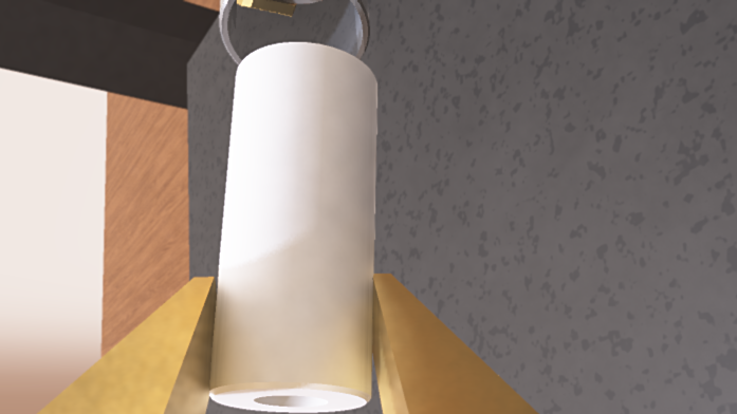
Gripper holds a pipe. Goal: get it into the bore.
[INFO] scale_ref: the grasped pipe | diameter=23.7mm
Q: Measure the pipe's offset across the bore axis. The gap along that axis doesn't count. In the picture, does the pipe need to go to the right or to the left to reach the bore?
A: It needs to go to the left.
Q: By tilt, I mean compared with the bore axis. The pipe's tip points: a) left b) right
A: b
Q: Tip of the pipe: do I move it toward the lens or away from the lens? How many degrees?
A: Away from the lens, 14°
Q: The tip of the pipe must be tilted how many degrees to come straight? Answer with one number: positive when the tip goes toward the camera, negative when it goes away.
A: -14°
